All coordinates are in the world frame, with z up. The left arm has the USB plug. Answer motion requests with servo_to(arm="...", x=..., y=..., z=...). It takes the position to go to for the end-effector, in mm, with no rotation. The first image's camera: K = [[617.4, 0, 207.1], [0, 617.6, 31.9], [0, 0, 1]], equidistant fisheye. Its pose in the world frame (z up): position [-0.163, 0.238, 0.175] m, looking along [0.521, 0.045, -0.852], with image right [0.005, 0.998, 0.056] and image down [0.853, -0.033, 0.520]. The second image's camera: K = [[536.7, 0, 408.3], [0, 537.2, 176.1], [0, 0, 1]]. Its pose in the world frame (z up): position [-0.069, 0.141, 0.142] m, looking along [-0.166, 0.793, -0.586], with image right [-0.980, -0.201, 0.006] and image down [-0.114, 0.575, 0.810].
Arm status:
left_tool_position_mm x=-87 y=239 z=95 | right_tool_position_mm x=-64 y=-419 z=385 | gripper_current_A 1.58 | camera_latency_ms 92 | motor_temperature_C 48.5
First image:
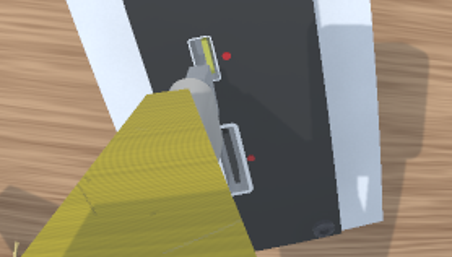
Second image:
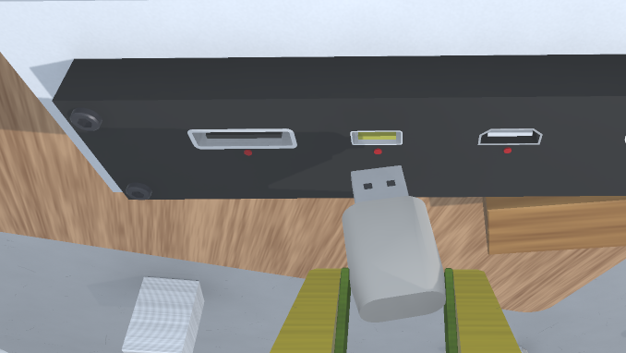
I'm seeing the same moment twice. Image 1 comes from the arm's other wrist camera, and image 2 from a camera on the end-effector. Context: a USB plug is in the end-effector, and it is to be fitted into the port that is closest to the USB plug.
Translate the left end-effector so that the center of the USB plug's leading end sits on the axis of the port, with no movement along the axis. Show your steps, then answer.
Now at x=-87 y=239 z=95
Move by x=0 y=1 z=0
x: -87 + 0 = -87
y: 239 + 1 = 240
z: 95 + 0 = 95
Answer: servo_to(arm="left", x=-87, y=240, z=95)
